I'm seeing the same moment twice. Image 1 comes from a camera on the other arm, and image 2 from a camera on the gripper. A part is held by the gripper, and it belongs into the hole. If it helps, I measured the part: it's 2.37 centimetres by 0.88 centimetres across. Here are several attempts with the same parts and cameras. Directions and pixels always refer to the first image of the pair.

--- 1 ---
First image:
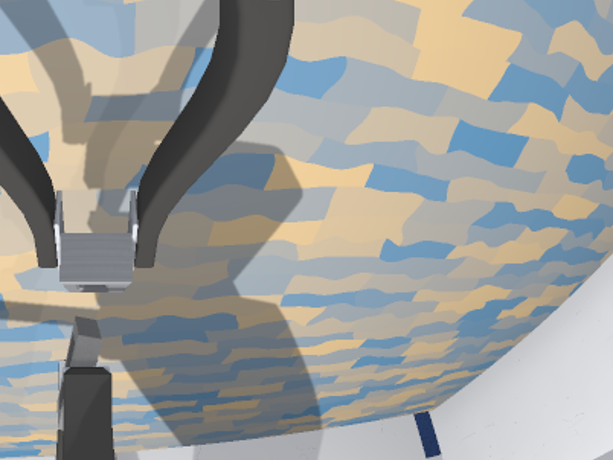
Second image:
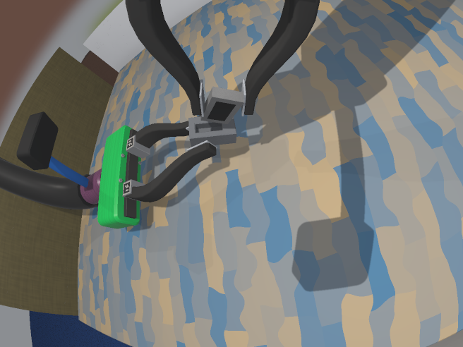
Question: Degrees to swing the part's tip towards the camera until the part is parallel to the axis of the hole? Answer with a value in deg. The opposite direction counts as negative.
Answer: -16

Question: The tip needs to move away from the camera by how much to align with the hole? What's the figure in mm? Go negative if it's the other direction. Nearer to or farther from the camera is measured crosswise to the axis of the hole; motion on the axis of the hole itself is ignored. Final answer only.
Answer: -6

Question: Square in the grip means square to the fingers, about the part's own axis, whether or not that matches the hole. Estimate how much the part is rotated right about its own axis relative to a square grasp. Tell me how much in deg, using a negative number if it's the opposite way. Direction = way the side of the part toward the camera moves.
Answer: 2

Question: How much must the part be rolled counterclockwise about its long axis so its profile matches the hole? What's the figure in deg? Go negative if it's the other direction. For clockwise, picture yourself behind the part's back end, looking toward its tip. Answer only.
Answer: 7

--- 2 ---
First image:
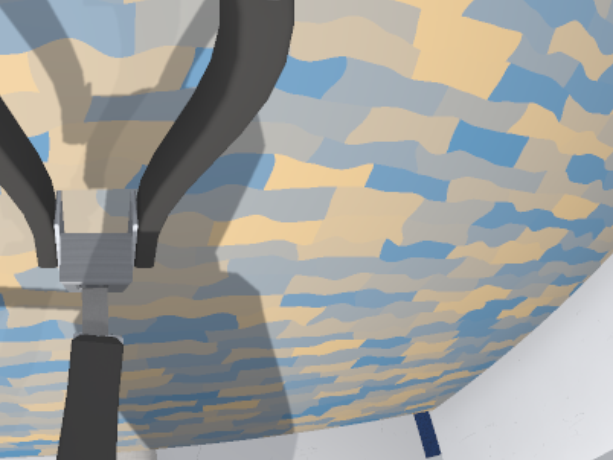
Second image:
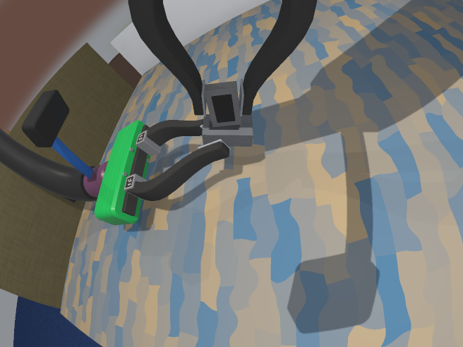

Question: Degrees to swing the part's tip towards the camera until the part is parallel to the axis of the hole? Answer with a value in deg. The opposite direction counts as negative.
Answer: 8

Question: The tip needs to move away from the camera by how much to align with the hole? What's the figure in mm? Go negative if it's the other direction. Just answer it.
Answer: -2

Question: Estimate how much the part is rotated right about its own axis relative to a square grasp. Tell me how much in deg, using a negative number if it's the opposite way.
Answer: 0

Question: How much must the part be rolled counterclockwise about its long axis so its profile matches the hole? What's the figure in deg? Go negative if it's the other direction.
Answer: -1

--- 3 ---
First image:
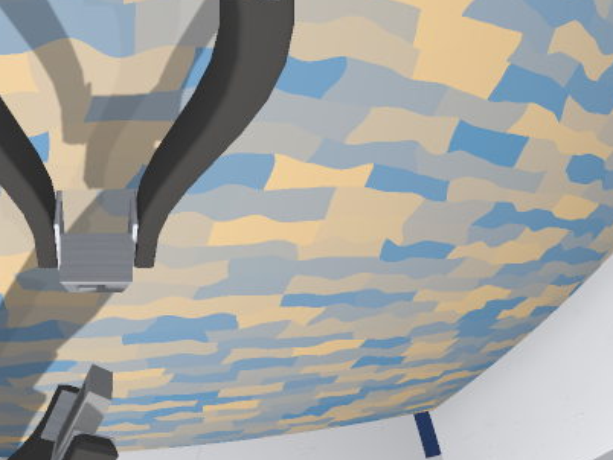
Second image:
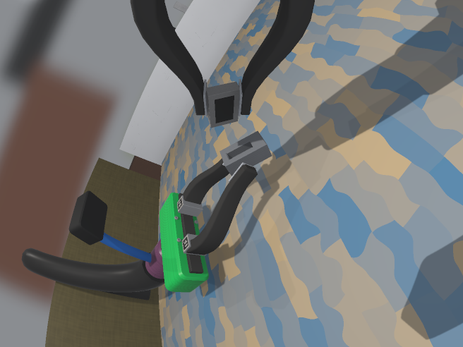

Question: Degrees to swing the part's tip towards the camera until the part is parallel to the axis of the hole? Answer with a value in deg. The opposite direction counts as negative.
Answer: -19

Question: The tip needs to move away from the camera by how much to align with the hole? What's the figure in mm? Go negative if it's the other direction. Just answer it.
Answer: 0

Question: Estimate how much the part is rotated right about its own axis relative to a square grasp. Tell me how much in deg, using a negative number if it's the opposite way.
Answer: -17

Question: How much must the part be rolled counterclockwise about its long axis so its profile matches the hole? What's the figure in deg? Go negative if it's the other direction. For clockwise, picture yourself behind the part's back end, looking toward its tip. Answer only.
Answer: 2

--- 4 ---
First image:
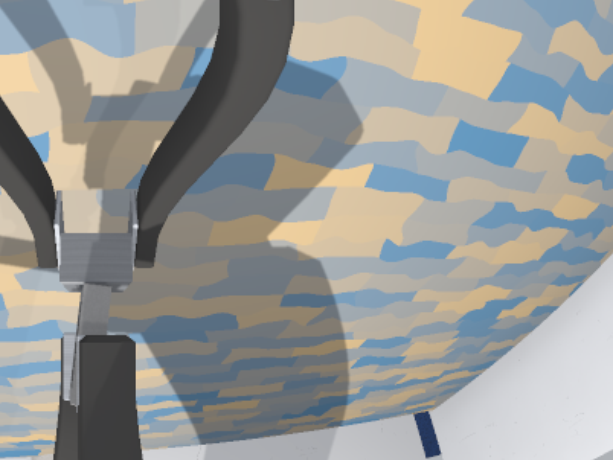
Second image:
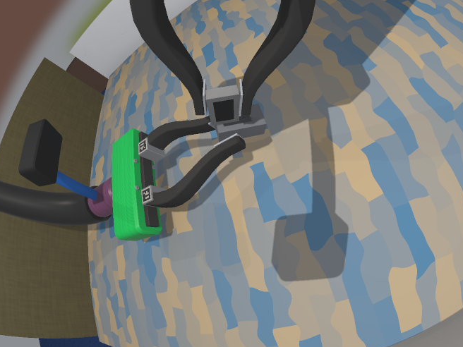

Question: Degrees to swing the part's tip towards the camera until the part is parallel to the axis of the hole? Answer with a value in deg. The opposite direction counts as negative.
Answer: 5

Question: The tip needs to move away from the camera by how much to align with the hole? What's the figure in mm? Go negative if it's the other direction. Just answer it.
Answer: 11

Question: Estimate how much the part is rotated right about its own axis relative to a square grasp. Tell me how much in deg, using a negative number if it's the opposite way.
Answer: -9

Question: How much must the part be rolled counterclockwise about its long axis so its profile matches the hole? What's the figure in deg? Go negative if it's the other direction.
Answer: 4
